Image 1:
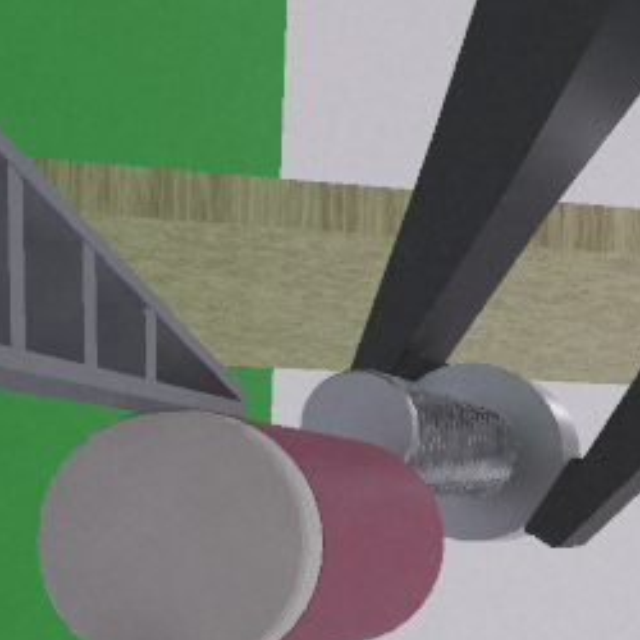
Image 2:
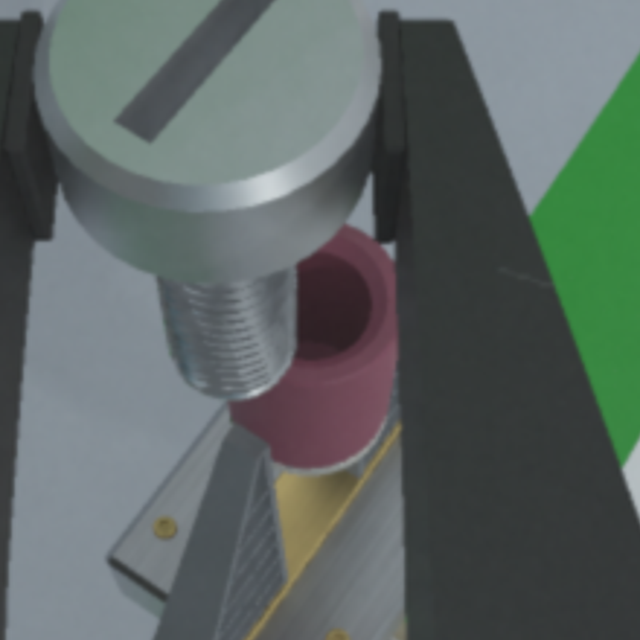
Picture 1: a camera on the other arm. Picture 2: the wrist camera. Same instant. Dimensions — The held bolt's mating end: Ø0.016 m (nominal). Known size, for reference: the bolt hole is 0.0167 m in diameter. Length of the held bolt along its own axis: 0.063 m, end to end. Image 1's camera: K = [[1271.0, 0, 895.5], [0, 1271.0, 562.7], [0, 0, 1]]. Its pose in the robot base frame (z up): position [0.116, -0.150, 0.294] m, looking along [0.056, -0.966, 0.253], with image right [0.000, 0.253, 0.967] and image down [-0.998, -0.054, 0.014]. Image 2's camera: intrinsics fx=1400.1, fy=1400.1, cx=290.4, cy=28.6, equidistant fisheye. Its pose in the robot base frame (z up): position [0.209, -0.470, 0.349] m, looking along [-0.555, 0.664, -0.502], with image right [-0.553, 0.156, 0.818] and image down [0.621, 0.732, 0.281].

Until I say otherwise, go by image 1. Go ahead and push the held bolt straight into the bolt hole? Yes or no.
No. Shift the held bolt 14.7 mm down in the image and 3.6 mm towards the camera. Then slide it straight in.
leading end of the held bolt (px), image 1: (357, 427)
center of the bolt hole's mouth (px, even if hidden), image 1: (342, 541)
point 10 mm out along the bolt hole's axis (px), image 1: (373, 541)
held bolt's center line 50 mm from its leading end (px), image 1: (476, 452)
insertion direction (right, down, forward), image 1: [0.02, 0.02, -1.00]
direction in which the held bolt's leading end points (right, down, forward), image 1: [0.02, 0.02, -1.00]
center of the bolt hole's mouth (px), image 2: (311, 298)
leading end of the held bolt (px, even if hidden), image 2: (231, 344)
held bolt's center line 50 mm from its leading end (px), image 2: (212, 129)
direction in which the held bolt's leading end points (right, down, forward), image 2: [0.00, 0.60, 0.80]
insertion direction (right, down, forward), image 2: [0.00, 0.60, 0.80]
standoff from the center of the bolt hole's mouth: 10.1 mm
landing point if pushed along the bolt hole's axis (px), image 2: (234, 375)
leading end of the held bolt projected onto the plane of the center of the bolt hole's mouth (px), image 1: (324, 420)
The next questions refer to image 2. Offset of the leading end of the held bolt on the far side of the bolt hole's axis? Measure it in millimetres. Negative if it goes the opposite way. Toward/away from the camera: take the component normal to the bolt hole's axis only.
-11.0
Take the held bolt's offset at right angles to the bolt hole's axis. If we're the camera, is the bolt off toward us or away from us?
toward us
